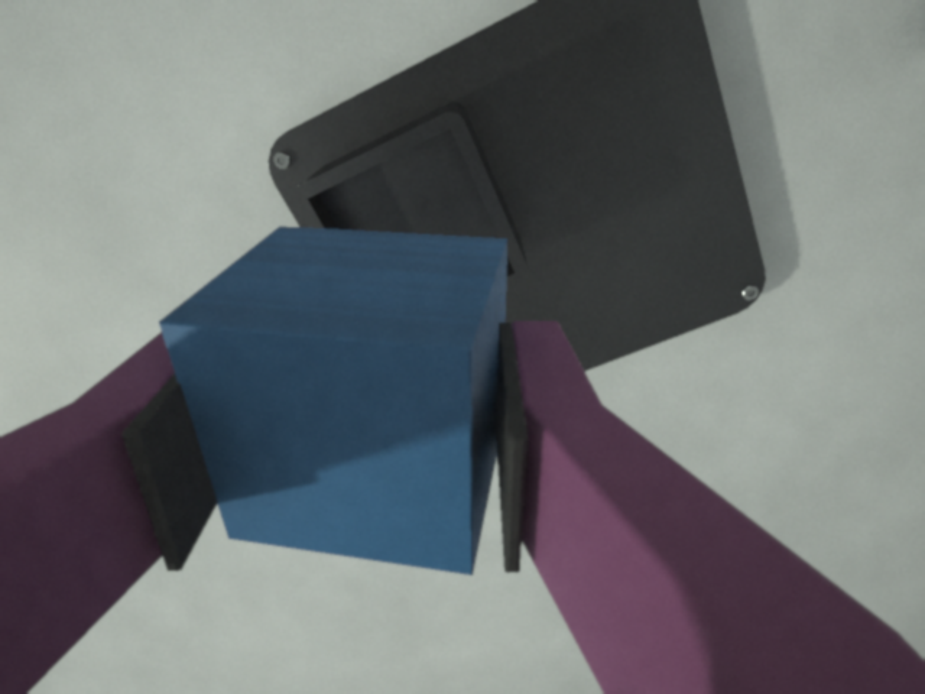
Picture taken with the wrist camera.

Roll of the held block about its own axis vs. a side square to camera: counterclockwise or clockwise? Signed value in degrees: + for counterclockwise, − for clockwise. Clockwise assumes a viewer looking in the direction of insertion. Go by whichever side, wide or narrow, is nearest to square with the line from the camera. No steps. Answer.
+28
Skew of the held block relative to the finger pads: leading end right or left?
Right
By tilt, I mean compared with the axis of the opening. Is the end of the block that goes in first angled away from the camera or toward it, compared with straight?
toward
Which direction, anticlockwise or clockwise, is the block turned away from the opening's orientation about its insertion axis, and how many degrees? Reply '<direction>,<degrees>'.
clockwise,25
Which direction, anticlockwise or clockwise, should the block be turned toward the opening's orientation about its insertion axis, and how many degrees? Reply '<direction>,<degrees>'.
anticlockwise,25
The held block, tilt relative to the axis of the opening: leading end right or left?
Right
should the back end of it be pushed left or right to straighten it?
right
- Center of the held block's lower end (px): (398, 333)
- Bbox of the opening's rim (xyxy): [307, 128, 515, 329]
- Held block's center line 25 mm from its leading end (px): (340, 438)
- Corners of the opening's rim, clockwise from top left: (307, 198), (450, 128), (515, 273), (382, 329)
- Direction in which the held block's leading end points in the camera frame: [0.18, -0.52, 0.84]
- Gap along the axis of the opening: 48.2 mm
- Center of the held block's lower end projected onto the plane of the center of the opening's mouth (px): (422, 241)
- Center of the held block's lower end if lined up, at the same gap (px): (385, 327)
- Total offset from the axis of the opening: 2.2 mm
